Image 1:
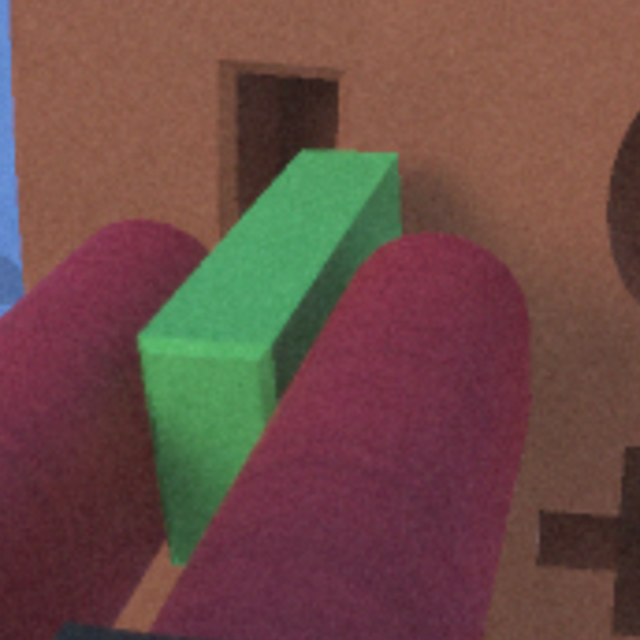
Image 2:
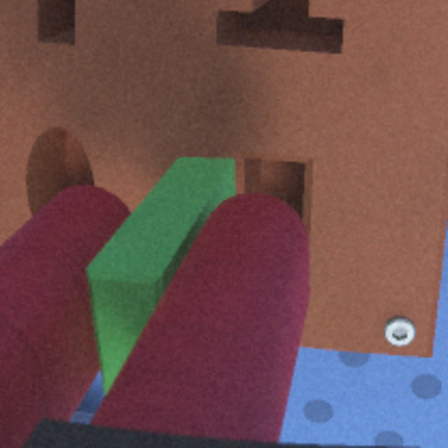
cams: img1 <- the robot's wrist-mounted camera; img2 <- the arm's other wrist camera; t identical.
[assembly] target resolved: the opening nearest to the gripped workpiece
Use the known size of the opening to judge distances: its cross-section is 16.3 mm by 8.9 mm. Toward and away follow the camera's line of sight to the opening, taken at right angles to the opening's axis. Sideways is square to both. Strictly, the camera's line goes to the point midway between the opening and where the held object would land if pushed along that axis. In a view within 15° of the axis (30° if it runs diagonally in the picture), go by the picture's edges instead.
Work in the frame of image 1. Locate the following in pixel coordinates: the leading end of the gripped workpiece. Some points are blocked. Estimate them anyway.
[356, 239]
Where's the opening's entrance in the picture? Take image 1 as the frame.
[282, 173]
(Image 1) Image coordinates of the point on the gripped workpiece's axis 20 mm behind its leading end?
[291, 342]
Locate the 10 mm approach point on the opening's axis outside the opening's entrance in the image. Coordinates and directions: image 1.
[250, 212]
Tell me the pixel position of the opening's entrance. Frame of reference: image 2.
[271, 215]
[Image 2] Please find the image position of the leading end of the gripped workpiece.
[210, 208]
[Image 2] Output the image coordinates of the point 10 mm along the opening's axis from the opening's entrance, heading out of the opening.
[259, 242]
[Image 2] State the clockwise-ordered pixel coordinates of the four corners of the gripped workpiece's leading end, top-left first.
[185, 160], [230, 161], [234, 254], [191, 251]
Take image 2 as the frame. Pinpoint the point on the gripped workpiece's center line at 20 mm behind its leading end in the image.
[173, 269]
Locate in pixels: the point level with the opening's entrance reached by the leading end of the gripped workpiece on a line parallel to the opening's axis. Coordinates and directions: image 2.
[220, 192]
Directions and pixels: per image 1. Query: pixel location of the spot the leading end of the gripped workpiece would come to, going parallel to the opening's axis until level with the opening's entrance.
[371, 213]
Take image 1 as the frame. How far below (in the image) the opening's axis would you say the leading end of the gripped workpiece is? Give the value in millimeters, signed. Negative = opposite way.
3.4
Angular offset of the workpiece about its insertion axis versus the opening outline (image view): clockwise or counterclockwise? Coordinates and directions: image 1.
counterclockwise
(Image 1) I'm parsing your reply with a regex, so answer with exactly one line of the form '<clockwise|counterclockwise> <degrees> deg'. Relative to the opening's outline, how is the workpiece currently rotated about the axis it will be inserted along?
counterclockwise 3 deg
